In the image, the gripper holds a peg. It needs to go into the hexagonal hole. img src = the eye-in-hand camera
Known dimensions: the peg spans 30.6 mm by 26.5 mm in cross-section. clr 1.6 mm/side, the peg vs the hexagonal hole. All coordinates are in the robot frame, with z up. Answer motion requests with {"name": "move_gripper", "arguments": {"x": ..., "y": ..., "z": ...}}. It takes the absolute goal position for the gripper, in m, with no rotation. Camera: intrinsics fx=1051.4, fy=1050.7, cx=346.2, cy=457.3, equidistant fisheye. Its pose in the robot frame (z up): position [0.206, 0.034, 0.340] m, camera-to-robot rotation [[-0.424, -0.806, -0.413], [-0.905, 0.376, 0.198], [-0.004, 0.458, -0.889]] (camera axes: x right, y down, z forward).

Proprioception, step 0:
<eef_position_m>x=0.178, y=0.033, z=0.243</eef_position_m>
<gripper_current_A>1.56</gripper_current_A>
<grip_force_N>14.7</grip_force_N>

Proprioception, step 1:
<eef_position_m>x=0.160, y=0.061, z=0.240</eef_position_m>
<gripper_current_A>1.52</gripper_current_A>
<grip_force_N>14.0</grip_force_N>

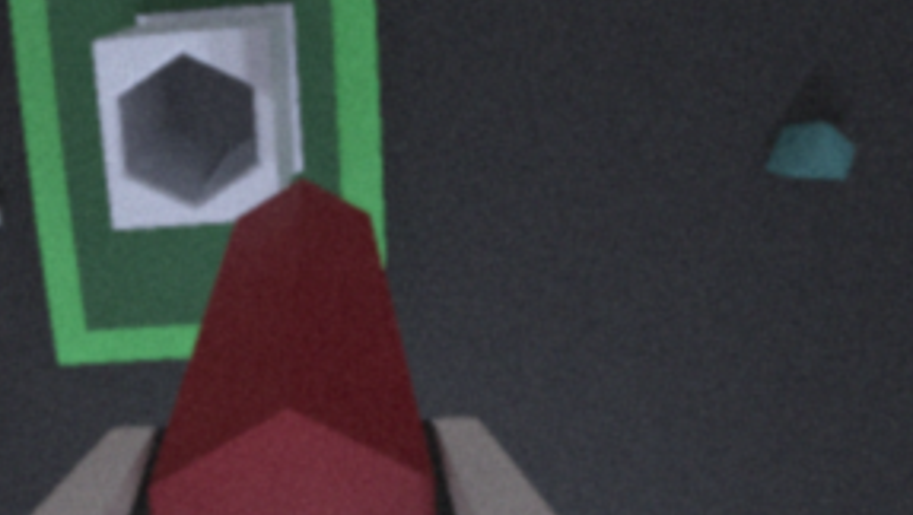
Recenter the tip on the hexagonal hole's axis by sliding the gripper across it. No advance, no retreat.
{"name": "move_gripper", "arguments": {"x": 0.191, "y": 0.075, "z": 0.240}}

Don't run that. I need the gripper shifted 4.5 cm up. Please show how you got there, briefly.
Now at x=0.160, y=0.061, z=0.240
Move by x=0.000, y=0.000, z=0.045
x: 0.160 + 0.000 = 0.160
y: 0.061 + 0.000 = 0.061
z: 0.240 + 0.045 = 0.285
=> {"name": "move_gripper", "arguments": {"x": 0.160, "y": 0.061, "z": 0.285}}

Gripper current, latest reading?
1.52 A

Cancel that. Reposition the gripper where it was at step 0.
{"name": "move_gripper", "arguments": {"x": 0.178, "y": 0.033, "z": 0.243}}
